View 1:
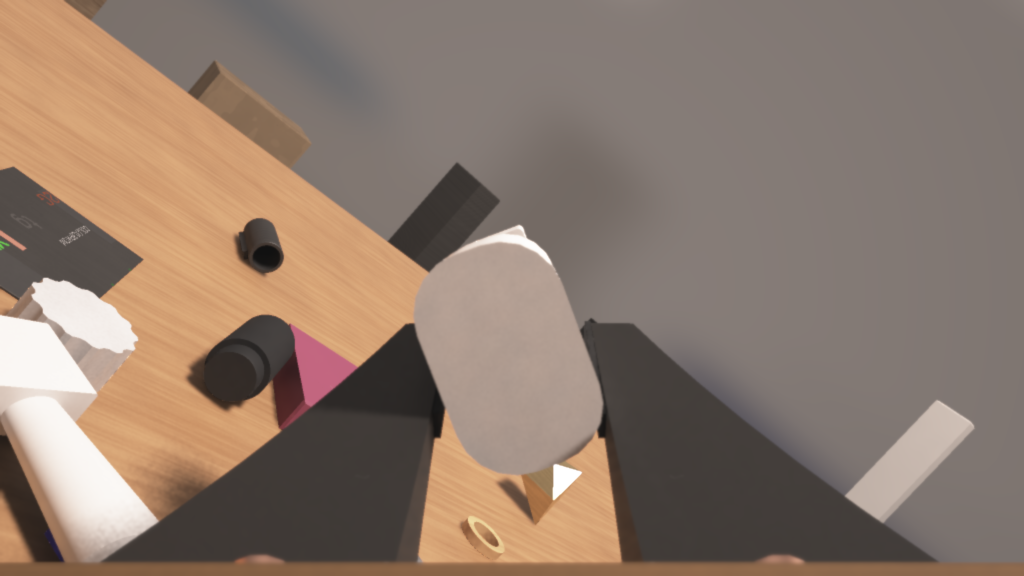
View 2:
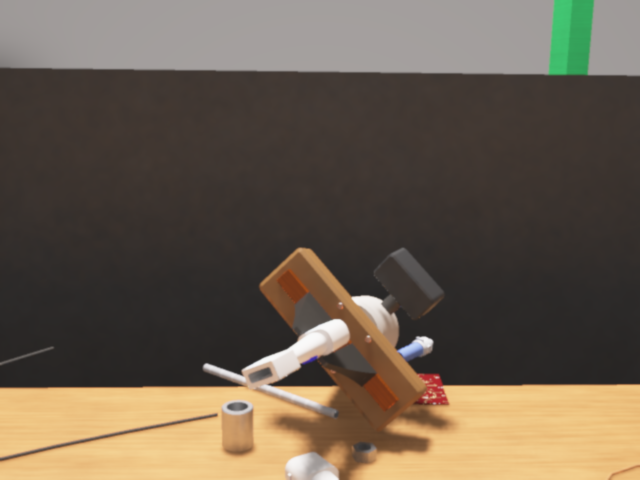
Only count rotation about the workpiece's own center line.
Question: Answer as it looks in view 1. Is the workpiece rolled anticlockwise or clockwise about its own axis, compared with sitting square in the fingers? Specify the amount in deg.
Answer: Anticlockwise, 20°

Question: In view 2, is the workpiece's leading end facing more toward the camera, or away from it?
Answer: Toward

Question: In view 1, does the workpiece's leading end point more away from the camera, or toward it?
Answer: Away

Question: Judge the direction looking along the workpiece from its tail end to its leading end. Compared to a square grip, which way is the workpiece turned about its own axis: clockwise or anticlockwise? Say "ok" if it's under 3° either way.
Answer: Anticlockwise

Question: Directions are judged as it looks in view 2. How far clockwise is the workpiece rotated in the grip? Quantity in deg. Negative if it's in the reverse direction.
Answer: +20
